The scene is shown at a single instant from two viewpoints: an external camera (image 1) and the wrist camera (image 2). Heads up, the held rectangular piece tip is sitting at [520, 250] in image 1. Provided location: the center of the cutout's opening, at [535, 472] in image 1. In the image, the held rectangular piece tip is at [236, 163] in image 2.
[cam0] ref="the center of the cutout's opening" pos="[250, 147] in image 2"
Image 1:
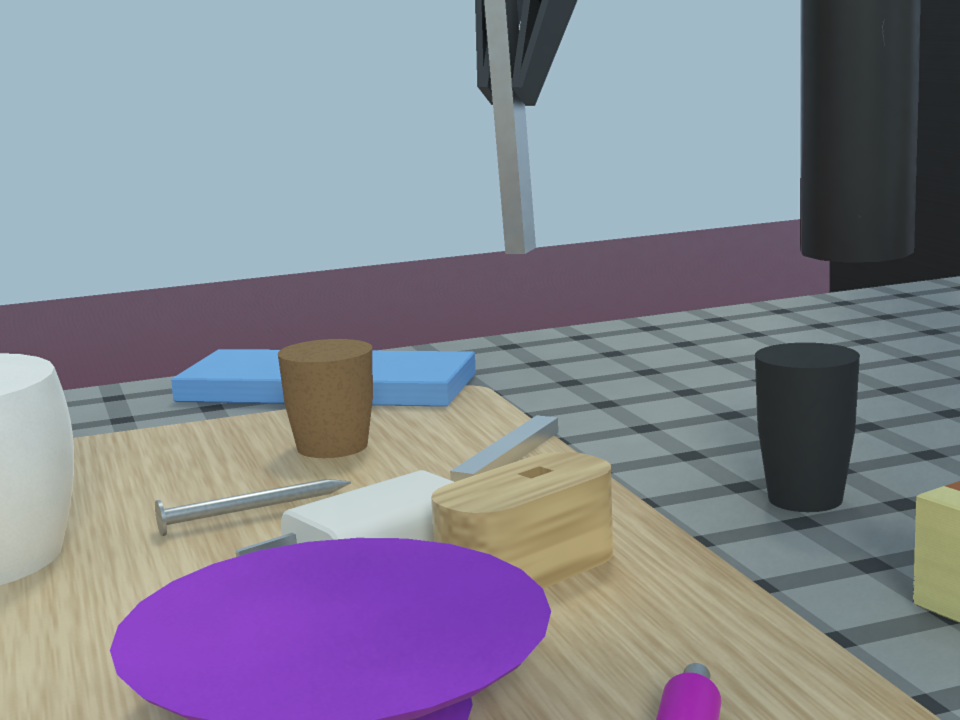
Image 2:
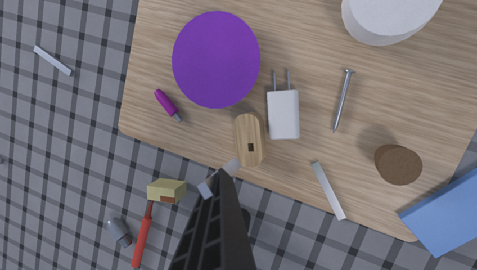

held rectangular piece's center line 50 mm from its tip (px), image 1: [504, 42]
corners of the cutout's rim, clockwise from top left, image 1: [516, 473], [539, 466], [554, 470], [531, 478]
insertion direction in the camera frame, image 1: [0.05, 0.97, 0.25]
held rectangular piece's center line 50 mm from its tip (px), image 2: [211, 184]
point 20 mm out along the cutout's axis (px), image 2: [245, 152]
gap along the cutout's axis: 56.7 mm
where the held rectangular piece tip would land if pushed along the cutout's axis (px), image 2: [253, 147]
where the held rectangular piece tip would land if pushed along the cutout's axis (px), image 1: [529, 470]
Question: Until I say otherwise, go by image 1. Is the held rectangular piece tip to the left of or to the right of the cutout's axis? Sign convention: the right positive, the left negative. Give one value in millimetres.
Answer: -1.5
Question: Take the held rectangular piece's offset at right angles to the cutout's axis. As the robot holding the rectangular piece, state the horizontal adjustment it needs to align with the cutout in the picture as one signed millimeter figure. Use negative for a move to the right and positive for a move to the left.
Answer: -1.5 mm
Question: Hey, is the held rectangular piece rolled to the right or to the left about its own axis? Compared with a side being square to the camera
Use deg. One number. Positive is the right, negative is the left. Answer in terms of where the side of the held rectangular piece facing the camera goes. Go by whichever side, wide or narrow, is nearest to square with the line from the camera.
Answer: -21
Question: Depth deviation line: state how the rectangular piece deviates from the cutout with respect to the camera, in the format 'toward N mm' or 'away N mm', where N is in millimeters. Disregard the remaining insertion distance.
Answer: away 1.6 mm
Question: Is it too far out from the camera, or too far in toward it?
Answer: Too far out from the camera, 1.6 mm.
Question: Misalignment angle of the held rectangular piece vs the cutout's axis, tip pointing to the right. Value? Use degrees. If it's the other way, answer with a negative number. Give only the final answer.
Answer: 2
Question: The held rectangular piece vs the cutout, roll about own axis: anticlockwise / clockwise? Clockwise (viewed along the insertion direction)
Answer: anticlockwise
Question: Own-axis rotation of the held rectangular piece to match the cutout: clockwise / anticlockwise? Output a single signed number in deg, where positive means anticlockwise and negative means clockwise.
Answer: -27
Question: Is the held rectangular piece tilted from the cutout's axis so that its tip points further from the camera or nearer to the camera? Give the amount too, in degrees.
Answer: 0 deg
